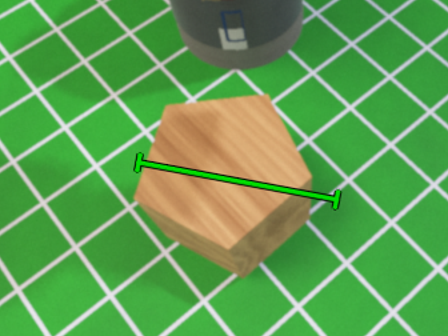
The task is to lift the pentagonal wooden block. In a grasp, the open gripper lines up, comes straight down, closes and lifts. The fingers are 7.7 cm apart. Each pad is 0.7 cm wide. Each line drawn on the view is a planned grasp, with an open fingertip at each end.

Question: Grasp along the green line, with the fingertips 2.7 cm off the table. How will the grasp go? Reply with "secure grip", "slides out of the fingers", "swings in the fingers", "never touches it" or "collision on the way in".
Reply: secure grip
